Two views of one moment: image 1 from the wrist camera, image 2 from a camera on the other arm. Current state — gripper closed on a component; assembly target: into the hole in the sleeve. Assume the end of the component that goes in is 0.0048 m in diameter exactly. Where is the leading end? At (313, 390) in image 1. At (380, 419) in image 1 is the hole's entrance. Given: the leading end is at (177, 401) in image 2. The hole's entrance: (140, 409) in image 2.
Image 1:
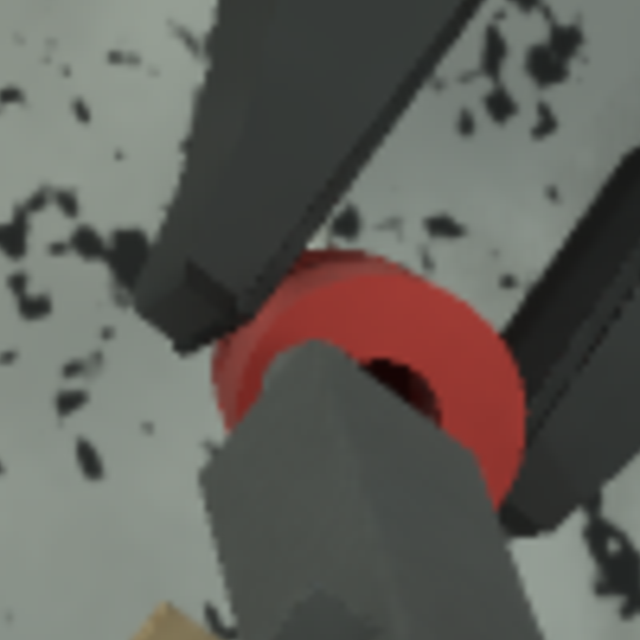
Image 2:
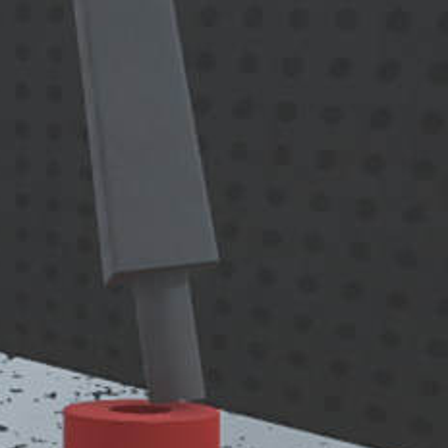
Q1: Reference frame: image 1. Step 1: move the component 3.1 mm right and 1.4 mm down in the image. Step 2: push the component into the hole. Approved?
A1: Not yet. Swing the component's tail end 11° up in the image, pivoting on its leading end. Then make that move, and guide it straight in.
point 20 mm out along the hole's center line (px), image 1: (438, 481)
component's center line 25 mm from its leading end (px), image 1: (374, 591)
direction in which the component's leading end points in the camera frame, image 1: [0.03, -0.18, 0.98]
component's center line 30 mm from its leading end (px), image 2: (130, 73)
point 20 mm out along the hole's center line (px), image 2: (141, 176)
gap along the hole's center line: 0.6 mm
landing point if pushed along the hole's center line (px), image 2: (177, 408)
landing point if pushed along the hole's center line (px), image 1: (312, 389)
